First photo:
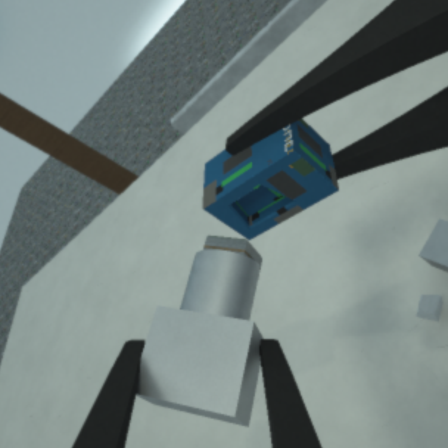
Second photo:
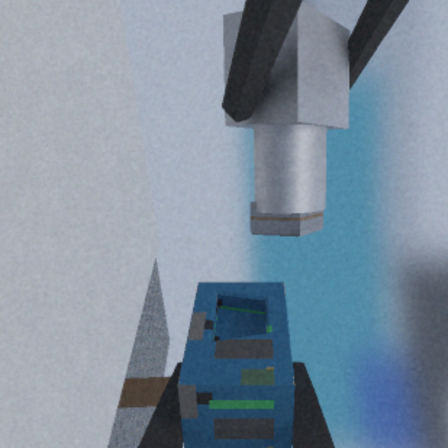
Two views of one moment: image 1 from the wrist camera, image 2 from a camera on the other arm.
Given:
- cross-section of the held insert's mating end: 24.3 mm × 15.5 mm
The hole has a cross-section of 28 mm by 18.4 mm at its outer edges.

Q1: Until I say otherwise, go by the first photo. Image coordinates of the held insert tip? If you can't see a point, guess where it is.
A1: (231, 245)

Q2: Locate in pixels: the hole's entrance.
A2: (258, 206)

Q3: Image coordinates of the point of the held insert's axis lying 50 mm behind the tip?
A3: (201, 368)

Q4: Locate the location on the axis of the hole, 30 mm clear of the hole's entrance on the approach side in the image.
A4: (261, 257)

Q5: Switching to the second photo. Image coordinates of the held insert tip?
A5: (290, 231)

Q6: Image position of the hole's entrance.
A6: (240, 314)

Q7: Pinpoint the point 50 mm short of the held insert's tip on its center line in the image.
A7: (290, 72)

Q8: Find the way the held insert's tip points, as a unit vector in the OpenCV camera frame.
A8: [0.01, 0.99, 0.15]

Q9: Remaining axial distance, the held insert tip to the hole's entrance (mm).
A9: 31.8 mm

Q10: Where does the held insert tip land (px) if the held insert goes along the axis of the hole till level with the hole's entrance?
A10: (287, 311)

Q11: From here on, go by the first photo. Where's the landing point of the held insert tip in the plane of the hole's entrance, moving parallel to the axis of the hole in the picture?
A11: (231, 189)

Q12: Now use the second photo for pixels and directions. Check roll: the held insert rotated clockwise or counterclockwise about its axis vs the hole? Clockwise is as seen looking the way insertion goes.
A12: Clockwise

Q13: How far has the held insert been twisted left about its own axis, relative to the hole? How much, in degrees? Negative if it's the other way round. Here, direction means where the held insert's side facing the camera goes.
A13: 32

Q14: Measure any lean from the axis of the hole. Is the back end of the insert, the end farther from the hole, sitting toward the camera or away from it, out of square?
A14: Away from it

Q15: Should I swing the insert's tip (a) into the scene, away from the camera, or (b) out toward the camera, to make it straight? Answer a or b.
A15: a

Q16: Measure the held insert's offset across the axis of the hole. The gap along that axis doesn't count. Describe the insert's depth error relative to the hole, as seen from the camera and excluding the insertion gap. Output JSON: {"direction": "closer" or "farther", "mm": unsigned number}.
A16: {"direction": "farther", "mm": 2.2}

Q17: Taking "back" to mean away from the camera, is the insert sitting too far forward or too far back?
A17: too far back

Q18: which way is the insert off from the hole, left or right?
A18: right

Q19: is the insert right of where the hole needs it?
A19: yes
